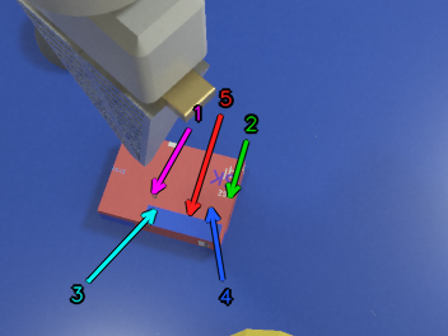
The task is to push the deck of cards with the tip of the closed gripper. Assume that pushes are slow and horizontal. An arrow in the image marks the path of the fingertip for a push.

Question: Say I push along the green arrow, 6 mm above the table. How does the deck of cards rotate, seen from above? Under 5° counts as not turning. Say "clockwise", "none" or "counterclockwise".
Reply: clockwise

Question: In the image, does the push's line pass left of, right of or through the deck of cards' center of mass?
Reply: Right of it

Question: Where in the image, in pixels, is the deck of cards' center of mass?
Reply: [172, 189]

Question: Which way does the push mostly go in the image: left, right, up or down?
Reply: down

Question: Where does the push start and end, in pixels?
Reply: From [246, 141] to [230, 195]
